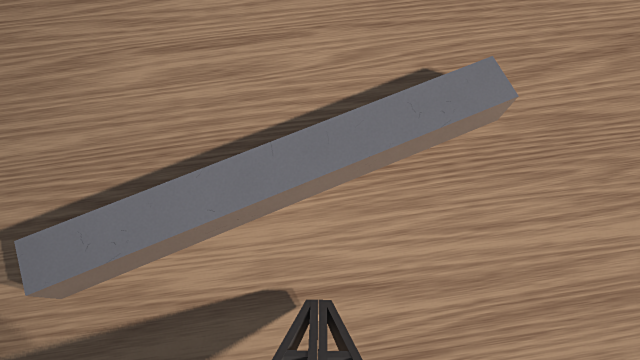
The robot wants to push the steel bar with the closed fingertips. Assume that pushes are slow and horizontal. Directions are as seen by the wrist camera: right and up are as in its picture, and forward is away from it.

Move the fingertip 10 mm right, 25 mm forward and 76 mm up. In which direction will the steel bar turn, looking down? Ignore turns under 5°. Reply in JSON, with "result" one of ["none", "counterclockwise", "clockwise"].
{"result": "counterclockwise"}

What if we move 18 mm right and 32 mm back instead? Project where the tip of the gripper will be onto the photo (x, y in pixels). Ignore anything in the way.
(391, 345)

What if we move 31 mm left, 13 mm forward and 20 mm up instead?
(231, 240)
